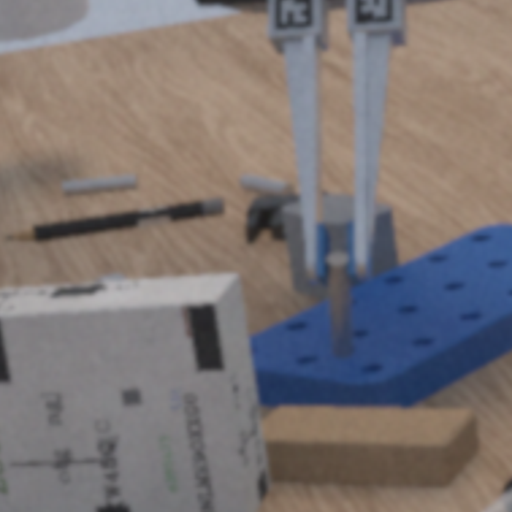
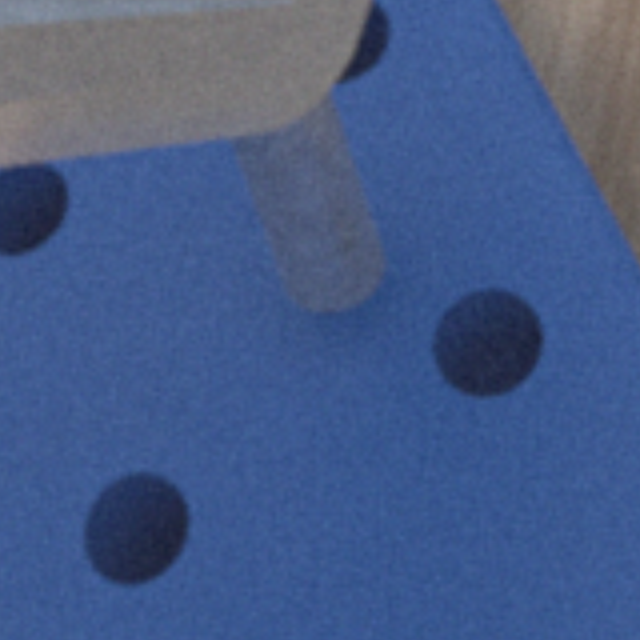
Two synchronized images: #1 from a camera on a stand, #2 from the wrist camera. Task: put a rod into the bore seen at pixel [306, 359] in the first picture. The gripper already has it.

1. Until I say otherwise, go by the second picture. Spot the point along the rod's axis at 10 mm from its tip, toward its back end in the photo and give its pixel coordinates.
(301, 174)

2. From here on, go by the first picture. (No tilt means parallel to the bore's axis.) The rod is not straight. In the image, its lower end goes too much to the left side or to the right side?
left

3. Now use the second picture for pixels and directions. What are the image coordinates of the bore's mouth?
(487, 342)

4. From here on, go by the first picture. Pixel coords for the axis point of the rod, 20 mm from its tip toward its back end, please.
(340, 299)

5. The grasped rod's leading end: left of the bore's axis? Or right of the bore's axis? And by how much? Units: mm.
11.7 mm right

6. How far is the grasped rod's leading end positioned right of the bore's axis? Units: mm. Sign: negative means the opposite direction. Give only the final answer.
11.7

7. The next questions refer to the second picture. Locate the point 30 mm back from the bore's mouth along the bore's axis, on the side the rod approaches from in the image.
(355, 163)

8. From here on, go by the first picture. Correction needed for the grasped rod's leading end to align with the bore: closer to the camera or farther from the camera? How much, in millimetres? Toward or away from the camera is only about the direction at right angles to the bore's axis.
0.9 mm farther

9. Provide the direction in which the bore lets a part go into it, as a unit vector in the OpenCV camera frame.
[0.13, 0.95, 0.29]

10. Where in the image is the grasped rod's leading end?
(343, 351)

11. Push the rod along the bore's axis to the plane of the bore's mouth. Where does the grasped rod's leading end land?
(343, 355)

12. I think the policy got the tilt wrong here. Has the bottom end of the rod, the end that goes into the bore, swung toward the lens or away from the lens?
away

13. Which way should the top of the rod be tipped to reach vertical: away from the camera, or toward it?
away

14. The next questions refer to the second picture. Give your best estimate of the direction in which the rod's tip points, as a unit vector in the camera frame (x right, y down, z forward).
[0.20, 0.72, 0.67]

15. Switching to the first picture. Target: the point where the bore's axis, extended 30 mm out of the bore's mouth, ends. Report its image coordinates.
(293, 269)

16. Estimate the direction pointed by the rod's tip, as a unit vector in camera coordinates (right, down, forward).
[0.05, 0.82, 0.57]

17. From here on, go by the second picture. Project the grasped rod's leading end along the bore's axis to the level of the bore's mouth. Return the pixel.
(339, 277)

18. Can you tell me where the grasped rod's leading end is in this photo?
(334, 270)

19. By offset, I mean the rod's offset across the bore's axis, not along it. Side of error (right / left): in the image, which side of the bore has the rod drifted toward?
Left
